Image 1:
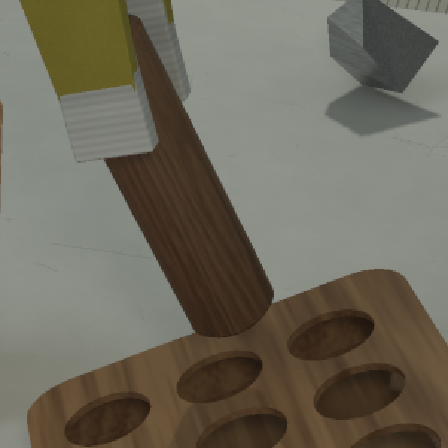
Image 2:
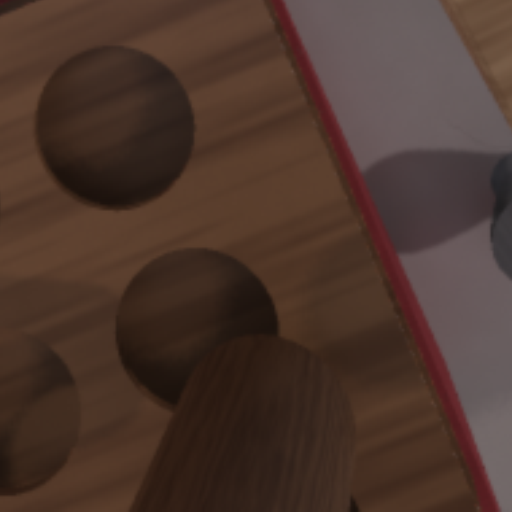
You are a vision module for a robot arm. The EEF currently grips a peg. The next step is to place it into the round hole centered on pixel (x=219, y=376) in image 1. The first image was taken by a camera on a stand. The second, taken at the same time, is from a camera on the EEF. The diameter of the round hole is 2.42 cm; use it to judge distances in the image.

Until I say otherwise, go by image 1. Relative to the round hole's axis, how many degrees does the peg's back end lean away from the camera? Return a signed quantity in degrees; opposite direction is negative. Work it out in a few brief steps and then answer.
Tip at [234, 312]
50 mm back along its center line: [159, 164]
If it were straight, that would be at [176, 149]
The difference has a component of 6.9 px toward the camera
At about 1.56 px/mm, that's 6.9 / 1.56 = 4.4 mm
Its back end leans asin(4.4 / 50) = 5° that way, so its tip points away from the camera
Answer: -5
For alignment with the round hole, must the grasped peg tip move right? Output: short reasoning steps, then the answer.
Tip at [234, 312], round hole at [219, 376]
Gap along the axis ≈ 12.7 mm
Pushed straight in, it lands at [249, 351]
Its miss has a component of 36.5 px right
Scale that way ≈ 3.73 px/mm
Offset = 36.5 / 3.73 = 9.8 mm
Answer: no
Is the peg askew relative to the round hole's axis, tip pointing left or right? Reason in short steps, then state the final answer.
Tip at [234, 312]
50 mm back along its center line: [159, 164]
If it were straight, that would be at [176, 149]
The difference has a component of 21.2 px left
At about 3.92 px/mm, that's 21.2 / 3.92 = 5.4 mm
Its back end leans asin(5.4 / 50) = 6° that way, so its tip points right
Answer: right
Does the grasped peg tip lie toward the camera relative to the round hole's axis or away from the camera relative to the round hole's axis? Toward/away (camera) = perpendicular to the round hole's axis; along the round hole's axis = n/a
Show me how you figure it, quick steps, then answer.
Image 1: tip at [234, 312], round hole at [219, 376]
Image 2: tip at [268, 422], round hole at [197, 332]
Let g be the gap along the axis, d the offset away from image 1's camera, and s the offset to the right in image 1
s ≈ 9.8 mm
In image 1 it looks 14.5 mm out along the axis: 0.87 g + 0.5 d - 0.01 s = 14.5
In image 2 it looks 10.9 mm across the axis (right is positive): 0.88 d + 0.48 s = 10.9
Solving: g = 12.7 mm, d = 7.0 mm
Answer: away
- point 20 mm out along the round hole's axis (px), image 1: [196, 313]
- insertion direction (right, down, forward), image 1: [0.30, 0.85, 0.43]
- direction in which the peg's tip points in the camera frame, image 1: [0.39, 0.77, 0.51]
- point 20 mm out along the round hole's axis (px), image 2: [189, 397]
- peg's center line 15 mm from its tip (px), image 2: [254, 473]
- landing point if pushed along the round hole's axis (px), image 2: [267, 379]
